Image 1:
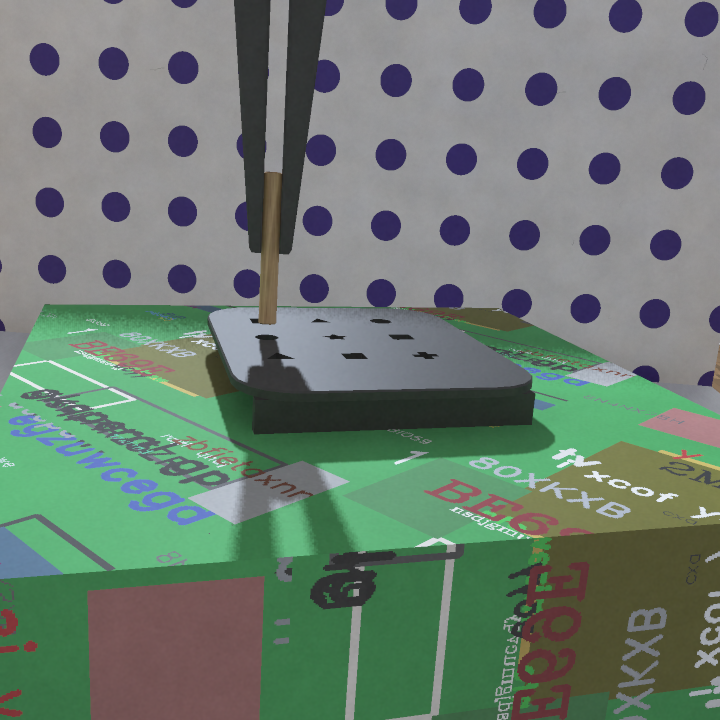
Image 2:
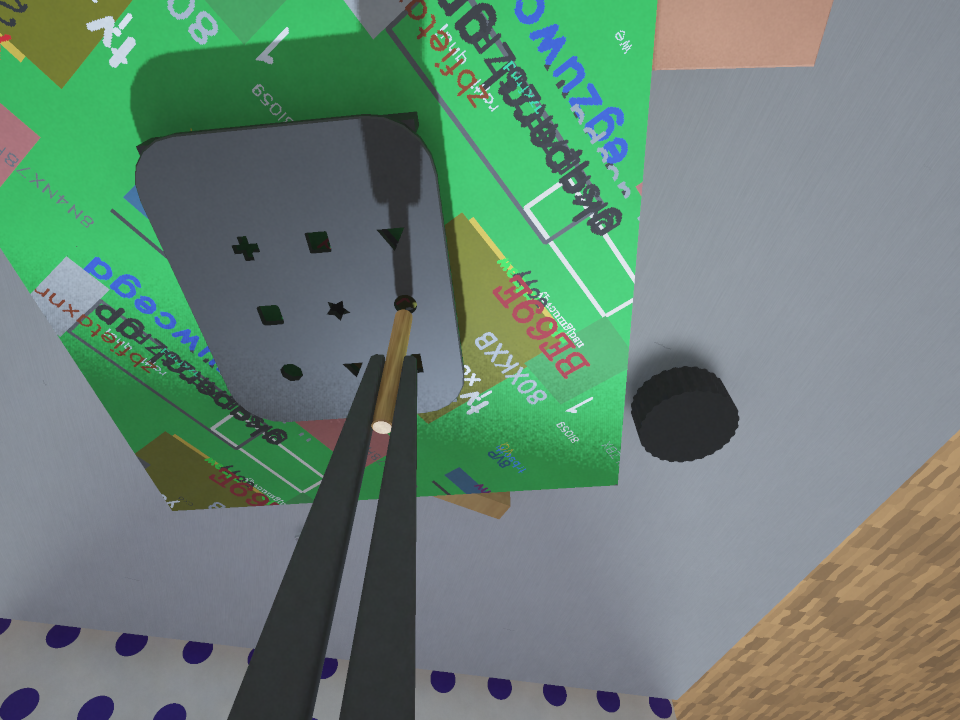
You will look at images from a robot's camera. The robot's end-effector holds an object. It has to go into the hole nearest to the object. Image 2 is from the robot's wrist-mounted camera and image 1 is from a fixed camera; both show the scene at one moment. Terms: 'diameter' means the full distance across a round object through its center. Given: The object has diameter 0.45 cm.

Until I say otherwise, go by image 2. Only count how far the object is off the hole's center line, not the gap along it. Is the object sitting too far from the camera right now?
Yes
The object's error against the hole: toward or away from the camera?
Away
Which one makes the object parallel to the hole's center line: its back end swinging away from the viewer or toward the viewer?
Toward
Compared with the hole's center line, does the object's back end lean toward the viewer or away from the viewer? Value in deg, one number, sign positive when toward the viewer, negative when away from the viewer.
-6
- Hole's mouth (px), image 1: [266, 337]
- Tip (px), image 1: [267, 323]
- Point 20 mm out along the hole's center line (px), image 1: [269, 258]
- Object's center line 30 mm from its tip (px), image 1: [272, 203]
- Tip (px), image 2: [404, 315]
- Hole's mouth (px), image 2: [405, 304]
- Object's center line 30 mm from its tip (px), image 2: [387, 400]
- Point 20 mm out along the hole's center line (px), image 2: [395, 349]
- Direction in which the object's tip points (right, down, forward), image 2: [0.02, -0.67, 0.74]
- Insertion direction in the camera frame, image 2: [0.00, -0.59, 0.81]
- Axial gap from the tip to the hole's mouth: 3 mm
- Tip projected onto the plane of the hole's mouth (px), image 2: [405, 309]
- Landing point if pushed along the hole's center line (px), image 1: [266, 336]
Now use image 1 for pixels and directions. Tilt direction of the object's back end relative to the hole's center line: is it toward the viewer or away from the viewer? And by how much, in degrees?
Away, 6°
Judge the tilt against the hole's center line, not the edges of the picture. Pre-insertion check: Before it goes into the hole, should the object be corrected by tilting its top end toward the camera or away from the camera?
Its top end should be tilted 6° toward the camera.
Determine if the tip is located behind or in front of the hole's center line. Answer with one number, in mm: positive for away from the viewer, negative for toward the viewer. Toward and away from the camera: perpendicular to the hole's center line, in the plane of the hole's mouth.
+1
